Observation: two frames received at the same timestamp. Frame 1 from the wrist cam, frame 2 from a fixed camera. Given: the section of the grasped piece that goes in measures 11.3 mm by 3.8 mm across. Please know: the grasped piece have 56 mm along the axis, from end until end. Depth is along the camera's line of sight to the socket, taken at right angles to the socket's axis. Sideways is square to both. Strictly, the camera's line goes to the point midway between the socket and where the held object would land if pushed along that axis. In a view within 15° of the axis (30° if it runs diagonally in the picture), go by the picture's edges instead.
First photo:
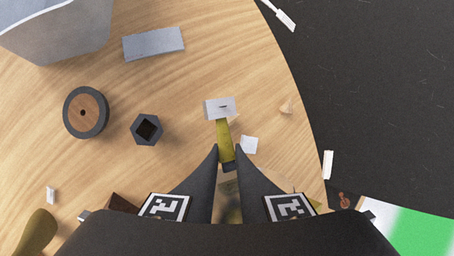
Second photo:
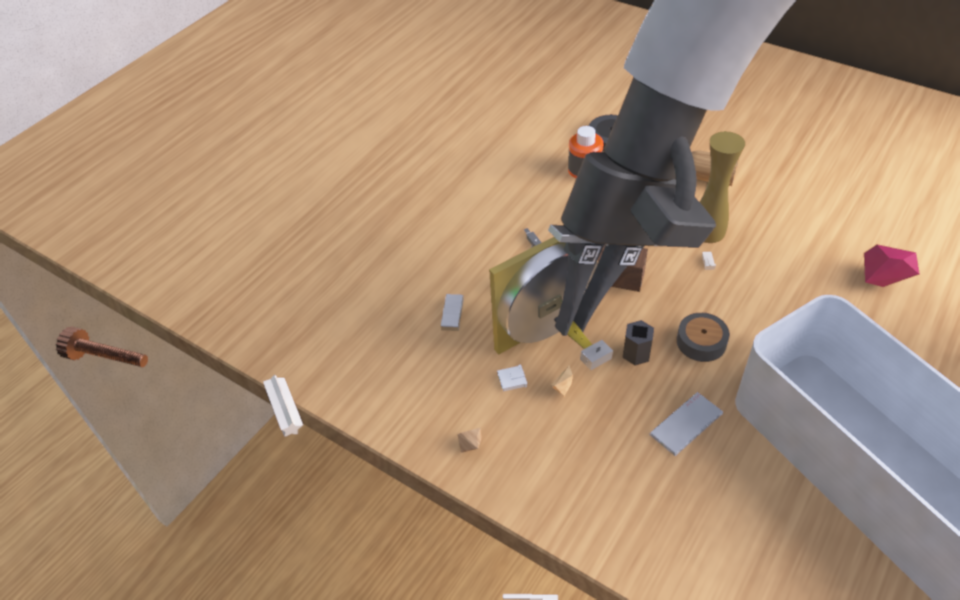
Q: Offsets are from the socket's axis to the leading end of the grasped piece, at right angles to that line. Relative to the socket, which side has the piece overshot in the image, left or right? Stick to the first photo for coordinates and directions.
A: Left

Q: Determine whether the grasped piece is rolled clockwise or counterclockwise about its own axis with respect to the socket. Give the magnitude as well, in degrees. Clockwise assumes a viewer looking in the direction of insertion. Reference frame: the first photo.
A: 4 degrees clockwise

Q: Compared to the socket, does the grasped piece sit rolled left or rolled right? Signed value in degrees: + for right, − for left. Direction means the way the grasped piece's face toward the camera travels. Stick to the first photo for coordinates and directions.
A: -4

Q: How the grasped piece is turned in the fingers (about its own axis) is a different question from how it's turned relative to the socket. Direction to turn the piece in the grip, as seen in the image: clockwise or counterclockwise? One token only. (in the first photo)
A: clockwise

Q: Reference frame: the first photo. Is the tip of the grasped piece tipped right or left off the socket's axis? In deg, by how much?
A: 2 degrees right

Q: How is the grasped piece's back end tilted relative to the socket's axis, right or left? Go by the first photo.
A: left

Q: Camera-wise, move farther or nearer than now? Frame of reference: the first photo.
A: Nearer

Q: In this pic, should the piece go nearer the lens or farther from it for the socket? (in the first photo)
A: Nearer

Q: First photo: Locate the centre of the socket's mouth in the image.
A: (233, 183)

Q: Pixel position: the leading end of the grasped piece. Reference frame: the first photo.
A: (229, 170)

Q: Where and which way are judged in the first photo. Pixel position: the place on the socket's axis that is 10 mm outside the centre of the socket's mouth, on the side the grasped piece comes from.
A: (232, 171)

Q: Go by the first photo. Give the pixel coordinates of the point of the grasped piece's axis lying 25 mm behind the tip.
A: (224, 140)

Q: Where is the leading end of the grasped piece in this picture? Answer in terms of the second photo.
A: (558, 316)

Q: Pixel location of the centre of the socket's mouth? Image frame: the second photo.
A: (551, 307)

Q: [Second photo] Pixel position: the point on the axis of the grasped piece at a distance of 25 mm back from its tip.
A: (577, 336)

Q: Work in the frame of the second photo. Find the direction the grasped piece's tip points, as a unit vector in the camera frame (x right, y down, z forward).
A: [-0.57, -0.61, 0.55]

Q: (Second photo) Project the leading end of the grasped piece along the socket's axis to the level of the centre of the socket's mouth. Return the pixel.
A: (551, 309)

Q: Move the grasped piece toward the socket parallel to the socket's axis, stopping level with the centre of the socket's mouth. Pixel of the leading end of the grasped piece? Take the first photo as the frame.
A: (231, 182)
